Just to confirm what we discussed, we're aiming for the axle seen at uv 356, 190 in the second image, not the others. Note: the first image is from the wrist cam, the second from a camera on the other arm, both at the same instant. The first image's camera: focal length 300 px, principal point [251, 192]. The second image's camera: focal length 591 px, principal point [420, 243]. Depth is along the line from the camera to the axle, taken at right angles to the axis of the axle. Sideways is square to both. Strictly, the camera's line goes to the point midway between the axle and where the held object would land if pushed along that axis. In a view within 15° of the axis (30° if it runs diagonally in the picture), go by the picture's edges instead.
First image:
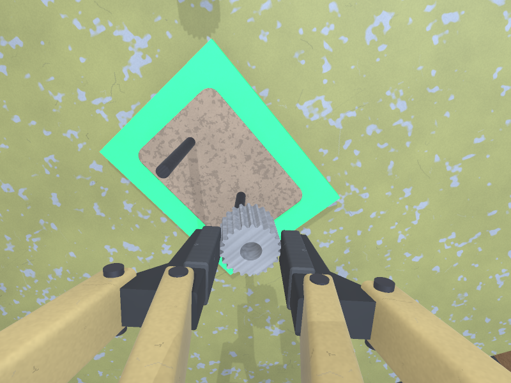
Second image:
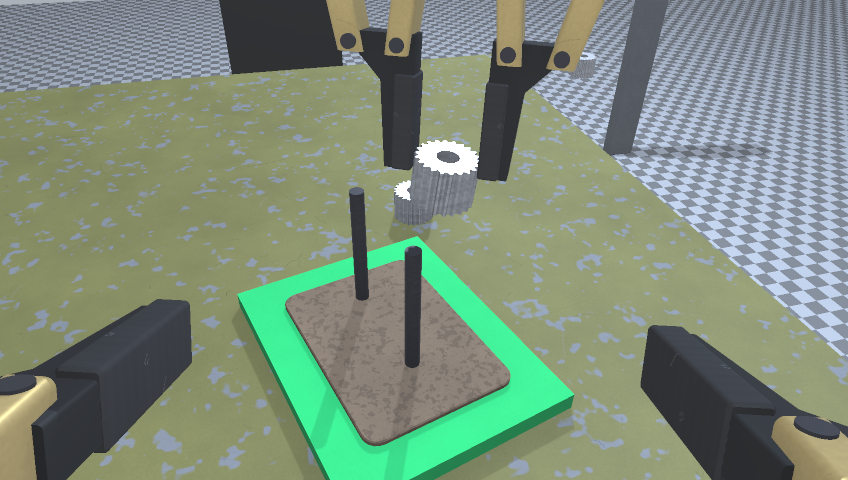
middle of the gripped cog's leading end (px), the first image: [247, 227]
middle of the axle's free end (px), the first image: [162, 171]
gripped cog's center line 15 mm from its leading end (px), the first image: [250, 249]
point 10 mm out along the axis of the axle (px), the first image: [154, 180]
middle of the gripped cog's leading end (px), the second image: [440, 197]
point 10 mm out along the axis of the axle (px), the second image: [355, 168]
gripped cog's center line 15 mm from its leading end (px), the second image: [447, 159]
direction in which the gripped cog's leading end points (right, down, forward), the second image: [-0.12, 0.78, 0.62]
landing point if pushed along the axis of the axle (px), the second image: [439, 228]
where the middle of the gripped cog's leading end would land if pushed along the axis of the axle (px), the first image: [248, 213]

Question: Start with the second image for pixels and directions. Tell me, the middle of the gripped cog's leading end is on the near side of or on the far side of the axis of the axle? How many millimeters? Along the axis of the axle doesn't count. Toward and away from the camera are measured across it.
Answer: near side, 26 mm

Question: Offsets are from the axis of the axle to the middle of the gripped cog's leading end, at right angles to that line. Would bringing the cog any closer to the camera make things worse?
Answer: Yes

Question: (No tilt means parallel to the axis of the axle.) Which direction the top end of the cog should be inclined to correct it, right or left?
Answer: It should be inclined to the left.

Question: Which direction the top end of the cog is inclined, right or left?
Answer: It is inclined to the right.

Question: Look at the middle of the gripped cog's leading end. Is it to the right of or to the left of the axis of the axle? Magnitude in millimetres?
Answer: right, 31 mm

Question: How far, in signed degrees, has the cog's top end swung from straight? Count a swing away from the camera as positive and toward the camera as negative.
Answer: -3.1°

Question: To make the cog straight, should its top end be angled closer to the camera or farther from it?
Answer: It should be angled farther from the camera.

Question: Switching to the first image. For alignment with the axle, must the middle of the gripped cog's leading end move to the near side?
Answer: yes

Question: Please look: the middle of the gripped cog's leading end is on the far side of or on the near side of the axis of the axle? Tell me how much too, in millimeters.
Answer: far side, 3 mm
